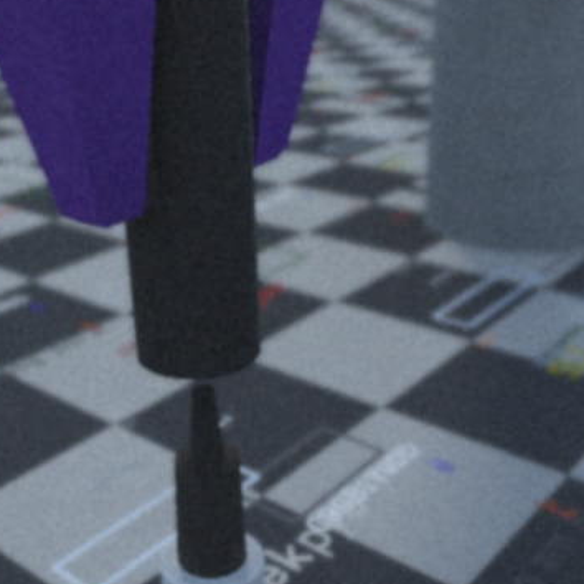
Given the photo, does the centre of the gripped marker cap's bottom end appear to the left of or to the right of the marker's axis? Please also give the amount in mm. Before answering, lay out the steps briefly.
Leading end at [199, 353], marker at [203, 389]
Gap along the axis ≈ 6.2 mm
Pushed straight on, it lands at [201, 401]
Its miss has a component of 2.0 px left
Scale that way ≈ 8.41 px/mm
Offset = 2.0 / 8.41 = 0.2 mm
Answer: 0.2 mm left

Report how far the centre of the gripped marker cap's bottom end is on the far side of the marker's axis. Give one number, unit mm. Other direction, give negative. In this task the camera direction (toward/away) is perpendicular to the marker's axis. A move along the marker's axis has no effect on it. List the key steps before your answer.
Leading end at [199, 353], marker at [203, 389]
Gap along the axis ≈ 6.2 mm
Pushed straight on, it lands at [201, 401]
Its miss has a component of 11.2 px to the near side
Scale that way ≈ 4.15 px/mm
Offset = 11.2 / 4.15 = 2.7 mm
Answer: -2.7

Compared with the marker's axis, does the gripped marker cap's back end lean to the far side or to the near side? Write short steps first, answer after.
If it were straight, the gripped marker cap would be seen about 63° from end-on
It's seen about 66° from end-on
Its back end leans 66 - 63 = 3° to the far side, so its leading end points to the near side
Answer: Far side

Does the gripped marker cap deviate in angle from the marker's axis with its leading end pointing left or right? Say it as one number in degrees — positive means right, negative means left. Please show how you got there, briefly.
Leading end at [199, 353]
30 mm back along its center line: [181, 88]
If it were straight, that would be at [185, 90]
The difference has a component of 3.6 px left
At about 9.76 px/mm, that's 3.6 / 9.76 = 0.4 mm
Its back end leans asin(0.4 / 30) = 1° that way, so its leading end points right
Answer: 1

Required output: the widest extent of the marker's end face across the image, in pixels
23

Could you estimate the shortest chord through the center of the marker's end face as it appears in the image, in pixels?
11

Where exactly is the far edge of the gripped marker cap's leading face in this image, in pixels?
[198, 329]

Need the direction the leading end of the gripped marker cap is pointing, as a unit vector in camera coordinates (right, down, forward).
[0.06, 0.93, 0.35]

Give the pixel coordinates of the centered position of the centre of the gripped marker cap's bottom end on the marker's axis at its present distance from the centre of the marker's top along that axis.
[200, 343]
